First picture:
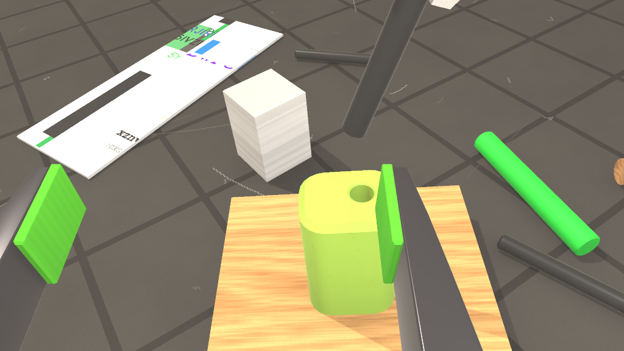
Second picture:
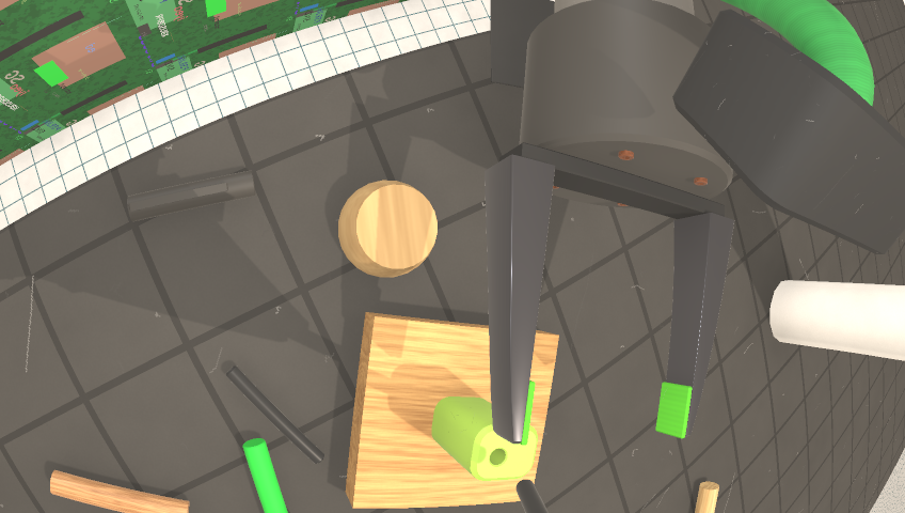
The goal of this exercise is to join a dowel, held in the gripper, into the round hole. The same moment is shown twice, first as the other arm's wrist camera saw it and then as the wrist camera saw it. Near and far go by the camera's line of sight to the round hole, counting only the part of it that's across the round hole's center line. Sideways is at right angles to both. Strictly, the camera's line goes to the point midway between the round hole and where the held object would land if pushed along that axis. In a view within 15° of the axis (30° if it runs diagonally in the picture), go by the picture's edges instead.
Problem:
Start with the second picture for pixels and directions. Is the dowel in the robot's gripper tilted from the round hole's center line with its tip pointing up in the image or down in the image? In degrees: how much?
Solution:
Up, 12°

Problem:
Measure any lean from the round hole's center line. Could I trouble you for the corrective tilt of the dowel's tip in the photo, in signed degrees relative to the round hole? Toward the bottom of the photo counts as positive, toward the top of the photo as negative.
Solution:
+12°
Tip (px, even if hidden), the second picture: (524, 486)
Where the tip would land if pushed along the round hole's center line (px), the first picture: (353, 180)

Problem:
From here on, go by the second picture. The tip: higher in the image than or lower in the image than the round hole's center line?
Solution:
Lower
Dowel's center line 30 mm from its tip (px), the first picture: (403, 16)
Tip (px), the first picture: (352, 131)
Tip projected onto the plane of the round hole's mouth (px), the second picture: (501, 468)
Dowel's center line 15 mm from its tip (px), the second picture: (533, 506)
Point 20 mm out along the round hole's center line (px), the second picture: (527, 479)

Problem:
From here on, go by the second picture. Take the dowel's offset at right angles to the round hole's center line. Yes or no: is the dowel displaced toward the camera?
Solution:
No

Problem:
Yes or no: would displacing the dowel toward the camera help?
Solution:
Yes
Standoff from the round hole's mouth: 16.5 mm
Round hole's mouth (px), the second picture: (498, 457)
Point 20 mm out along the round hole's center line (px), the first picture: (362, 131)

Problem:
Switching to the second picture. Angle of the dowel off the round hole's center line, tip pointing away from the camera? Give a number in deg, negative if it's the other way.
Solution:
17

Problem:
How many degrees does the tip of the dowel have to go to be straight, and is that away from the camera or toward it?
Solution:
17°, toward the camera
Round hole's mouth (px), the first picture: (361, 192)

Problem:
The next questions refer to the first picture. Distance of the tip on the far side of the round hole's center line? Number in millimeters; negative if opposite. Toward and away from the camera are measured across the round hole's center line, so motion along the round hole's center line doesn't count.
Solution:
4.2

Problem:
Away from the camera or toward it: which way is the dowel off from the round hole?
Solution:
away
